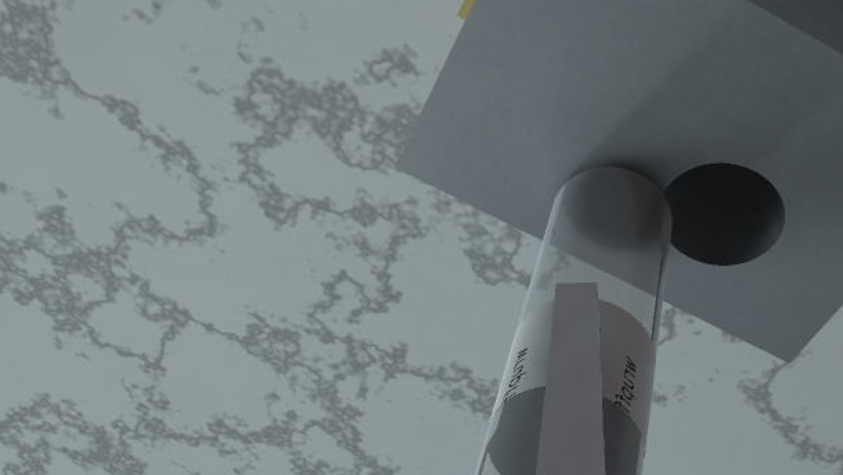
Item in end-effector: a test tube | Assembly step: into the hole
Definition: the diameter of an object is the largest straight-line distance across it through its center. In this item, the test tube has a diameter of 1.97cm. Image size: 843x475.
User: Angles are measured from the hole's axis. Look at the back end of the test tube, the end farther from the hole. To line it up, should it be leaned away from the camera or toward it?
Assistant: Away
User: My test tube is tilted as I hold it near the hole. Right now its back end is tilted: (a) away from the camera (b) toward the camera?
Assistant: b
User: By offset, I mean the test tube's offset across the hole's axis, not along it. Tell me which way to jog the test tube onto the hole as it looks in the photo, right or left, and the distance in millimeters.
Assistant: Right, 17.5 millimeters
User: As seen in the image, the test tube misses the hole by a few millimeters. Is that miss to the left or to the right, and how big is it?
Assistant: To the left, 17.5 mm
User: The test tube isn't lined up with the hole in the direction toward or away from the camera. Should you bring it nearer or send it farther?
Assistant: Nearer
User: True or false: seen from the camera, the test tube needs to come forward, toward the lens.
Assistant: True
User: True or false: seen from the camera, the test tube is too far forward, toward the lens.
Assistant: False
